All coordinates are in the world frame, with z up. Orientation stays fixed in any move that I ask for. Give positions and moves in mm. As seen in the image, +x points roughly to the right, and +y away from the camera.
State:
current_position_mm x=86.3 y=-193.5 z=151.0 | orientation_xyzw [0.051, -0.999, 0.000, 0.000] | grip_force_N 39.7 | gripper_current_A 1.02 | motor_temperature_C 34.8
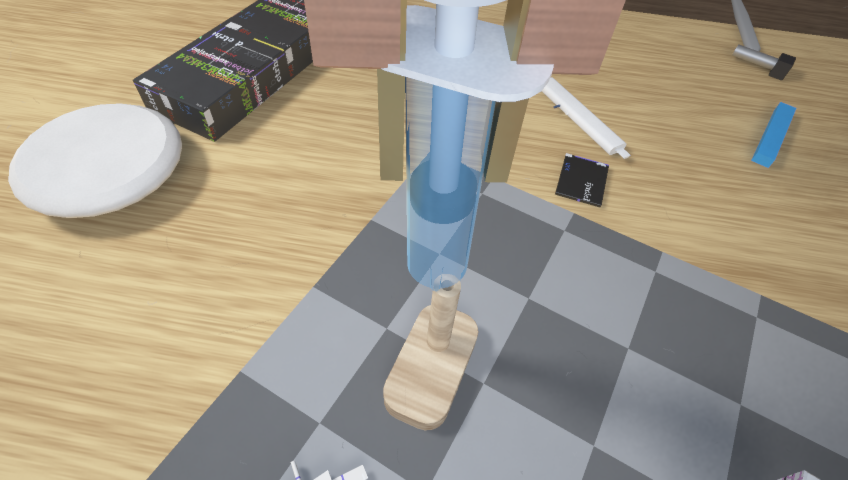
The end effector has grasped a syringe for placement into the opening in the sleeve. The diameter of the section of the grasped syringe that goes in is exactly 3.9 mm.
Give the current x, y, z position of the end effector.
x=86.3 y=-193.5 z=151.0
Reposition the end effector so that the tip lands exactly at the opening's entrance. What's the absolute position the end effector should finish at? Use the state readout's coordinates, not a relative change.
x=90.2 y=-192.3 z=150.8
